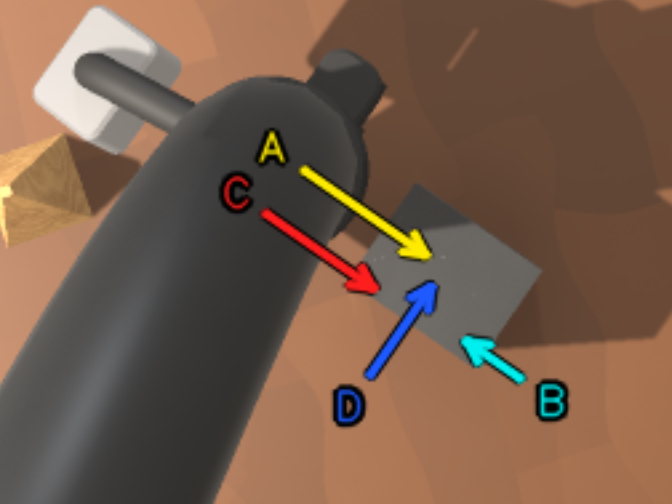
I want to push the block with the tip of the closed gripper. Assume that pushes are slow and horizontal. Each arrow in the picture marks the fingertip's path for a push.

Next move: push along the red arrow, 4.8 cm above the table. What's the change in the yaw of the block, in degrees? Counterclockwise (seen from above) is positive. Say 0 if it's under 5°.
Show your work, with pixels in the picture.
The push goes from (265, 213) to (373, 288).
In the picture, it goes mostly right.
The center of mass is at (444, 270).
The push's line passes below the center of mass.
Pushing right, below the center of mass, turns it counterclockwise.
Answer: 11
